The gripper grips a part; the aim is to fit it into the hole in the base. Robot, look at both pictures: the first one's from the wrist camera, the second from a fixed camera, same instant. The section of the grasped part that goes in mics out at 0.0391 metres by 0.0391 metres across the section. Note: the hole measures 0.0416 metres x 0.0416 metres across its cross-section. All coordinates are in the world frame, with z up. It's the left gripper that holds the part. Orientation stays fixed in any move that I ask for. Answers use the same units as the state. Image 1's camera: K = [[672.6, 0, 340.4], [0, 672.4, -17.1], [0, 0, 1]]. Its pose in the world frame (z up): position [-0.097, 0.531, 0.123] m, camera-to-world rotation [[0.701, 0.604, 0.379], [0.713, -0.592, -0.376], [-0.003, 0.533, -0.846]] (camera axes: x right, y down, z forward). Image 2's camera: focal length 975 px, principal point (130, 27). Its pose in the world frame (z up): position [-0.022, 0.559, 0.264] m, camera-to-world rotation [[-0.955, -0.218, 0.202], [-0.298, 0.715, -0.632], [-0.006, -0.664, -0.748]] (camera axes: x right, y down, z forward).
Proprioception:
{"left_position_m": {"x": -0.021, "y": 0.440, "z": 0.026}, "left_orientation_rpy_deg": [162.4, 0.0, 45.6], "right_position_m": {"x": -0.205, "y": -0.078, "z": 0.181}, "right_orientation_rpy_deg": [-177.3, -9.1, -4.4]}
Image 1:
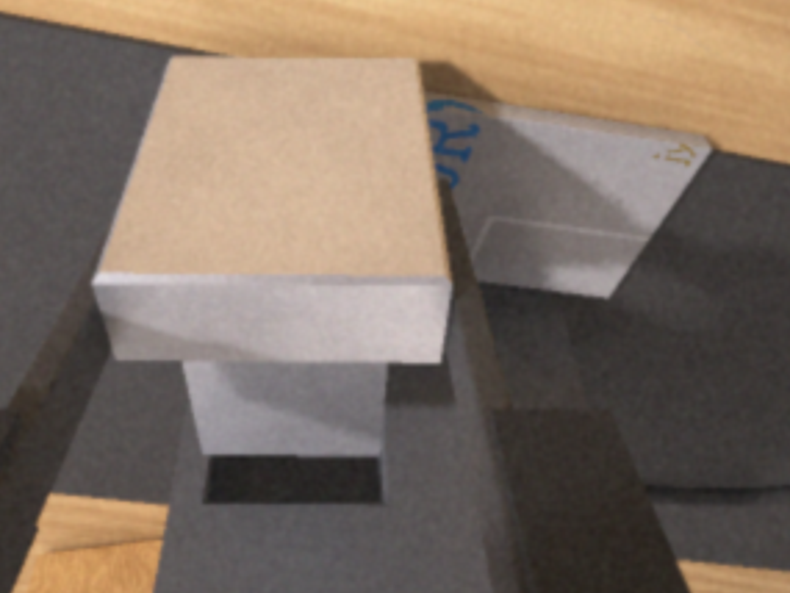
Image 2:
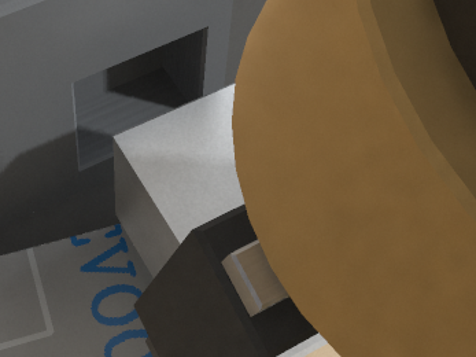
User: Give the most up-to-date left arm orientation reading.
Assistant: [162.4, 0.0, 45.6]
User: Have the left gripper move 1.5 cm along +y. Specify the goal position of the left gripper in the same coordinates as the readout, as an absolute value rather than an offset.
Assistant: {"x": -0.021, "y": 0.455, "z": 0.026}
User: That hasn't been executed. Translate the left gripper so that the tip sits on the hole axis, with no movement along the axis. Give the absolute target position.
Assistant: {"x": -0.021, "y": 0.440, "z": 0.026}
